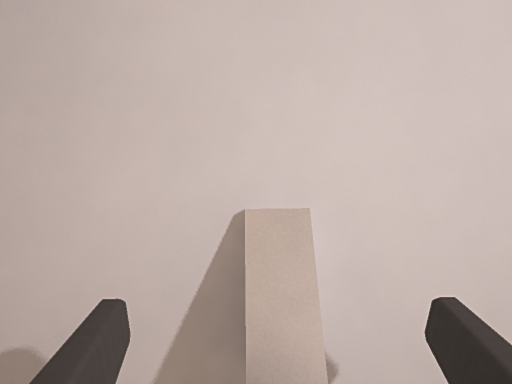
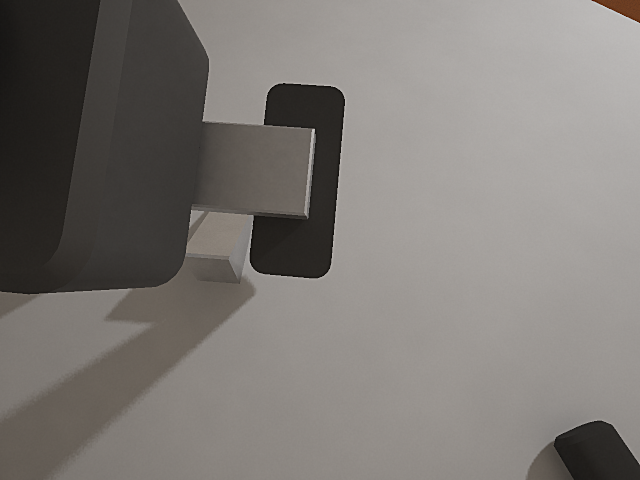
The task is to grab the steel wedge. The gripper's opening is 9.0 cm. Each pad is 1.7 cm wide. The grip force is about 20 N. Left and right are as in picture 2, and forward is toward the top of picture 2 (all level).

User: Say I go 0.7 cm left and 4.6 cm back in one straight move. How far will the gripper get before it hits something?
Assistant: All the way
